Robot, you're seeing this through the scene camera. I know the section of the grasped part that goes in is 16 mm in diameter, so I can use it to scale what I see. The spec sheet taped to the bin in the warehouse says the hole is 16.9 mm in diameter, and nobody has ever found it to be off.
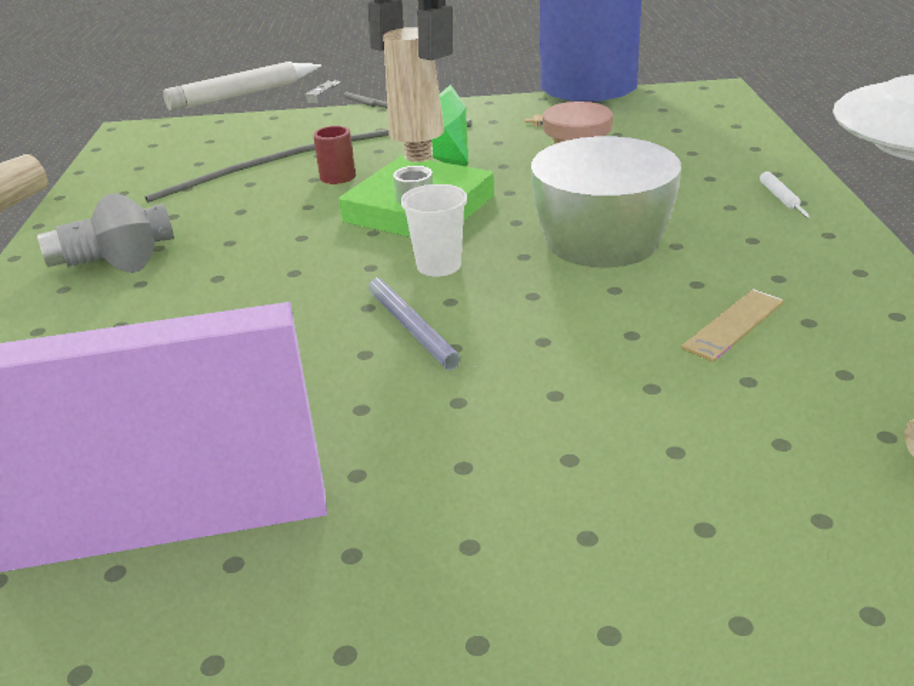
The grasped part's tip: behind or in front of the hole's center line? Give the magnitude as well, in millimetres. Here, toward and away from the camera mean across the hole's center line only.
19.4 mm in front
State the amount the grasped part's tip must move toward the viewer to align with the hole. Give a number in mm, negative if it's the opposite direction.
-19.4
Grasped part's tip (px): x=419, y=157
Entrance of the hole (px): x=412, y=173
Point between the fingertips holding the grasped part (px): x=411, y=51
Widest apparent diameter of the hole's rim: 29 px
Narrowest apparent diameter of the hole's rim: 11 px
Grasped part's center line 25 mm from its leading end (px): x=414, y=114
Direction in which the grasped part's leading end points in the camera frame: [0.07, 0.84, 0.55]
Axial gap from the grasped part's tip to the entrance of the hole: 17.6 mm
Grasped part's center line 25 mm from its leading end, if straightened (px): x=415, y=114
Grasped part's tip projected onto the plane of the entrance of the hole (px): x=421, y=186
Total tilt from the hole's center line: 1 degree
